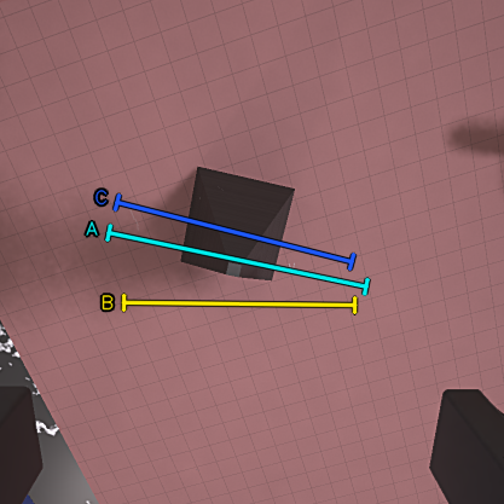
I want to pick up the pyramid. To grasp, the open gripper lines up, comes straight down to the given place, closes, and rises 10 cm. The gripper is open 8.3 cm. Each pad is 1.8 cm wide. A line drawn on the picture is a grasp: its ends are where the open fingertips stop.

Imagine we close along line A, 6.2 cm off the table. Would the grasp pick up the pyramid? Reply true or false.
true
